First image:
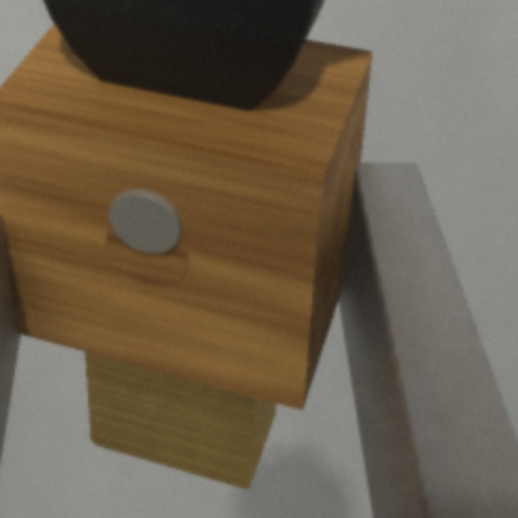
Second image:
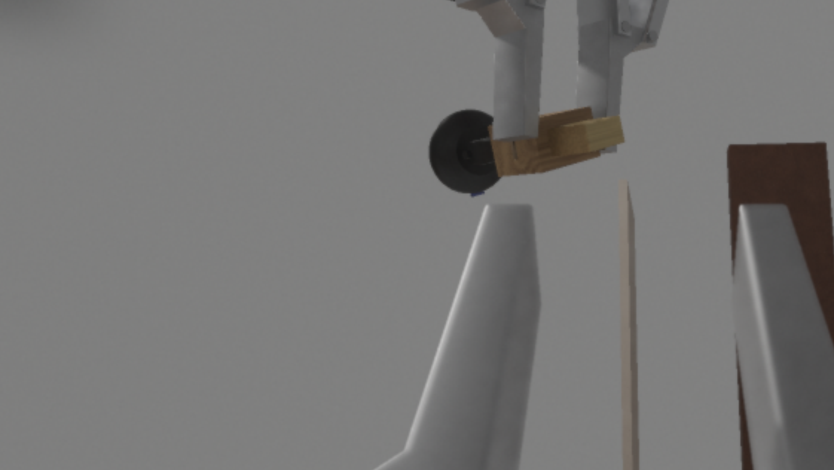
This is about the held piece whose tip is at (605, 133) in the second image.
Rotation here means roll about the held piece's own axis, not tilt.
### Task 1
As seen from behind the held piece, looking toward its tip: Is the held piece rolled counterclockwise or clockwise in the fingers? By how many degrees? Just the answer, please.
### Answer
19° clockwise

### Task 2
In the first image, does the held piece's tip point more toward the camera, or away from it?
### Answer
Away

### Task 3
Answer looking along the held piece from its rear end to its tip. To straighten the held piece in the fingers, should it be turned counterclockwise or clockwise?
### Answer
Counterclockwise
